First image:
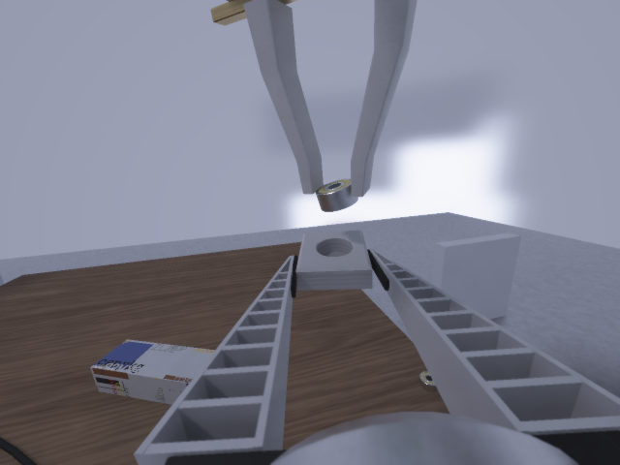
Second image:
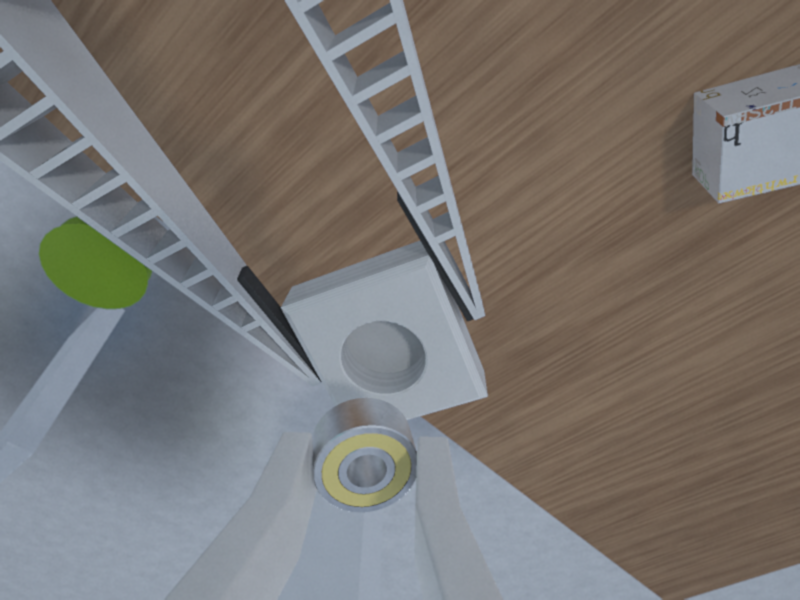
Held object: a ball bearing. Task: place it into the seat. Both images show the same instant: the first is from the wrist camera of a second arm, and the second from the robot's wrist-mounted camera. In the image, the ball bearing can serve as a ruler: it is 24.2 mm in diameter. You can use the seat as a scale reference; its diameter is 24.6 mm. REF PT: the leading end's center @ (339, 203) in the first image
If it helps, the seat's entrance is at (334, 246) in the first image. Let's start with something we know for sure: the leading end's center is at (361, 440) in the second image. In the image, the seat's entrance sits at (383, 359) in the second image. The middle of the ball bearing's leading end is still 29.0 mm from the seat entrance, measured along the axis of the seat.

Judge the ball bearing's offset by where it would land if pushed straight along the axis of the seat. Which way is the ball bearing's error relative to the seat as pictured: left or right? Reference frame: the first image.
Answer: Right
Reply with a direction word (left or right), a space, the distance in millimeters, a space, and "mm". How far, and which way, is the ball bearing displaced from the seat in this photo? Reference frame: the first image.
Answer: right 4.5 mm
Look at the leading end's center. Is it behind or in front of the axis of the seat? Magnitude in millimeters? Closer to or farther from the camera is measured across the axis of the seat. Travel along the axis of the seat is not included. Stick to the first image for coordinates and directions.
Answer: 3.6 mm behind
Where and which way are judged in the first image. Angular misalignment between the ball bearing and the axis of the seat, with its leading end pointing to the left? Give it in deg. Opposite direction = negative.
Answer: -13
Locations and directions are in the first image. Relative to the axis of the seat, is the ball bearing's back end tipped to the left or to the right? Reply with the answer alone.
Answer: Left
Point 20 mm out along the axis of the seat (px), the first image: (332, 219)
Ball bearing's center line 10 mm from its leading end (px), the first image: (334, 188)
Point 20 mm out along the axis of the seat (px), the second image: (376, 401)
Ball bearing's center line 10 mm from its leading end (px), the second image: (366, 466)
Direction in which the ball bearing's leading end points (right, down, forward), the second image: [-0.16, -0.38, 0.91]
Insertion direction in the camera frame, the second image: [0.06, -0.44, 0.89]
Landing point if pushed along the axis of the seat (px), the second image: (373, 373)
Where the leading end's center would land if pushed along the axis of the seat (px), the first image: (341, 243)
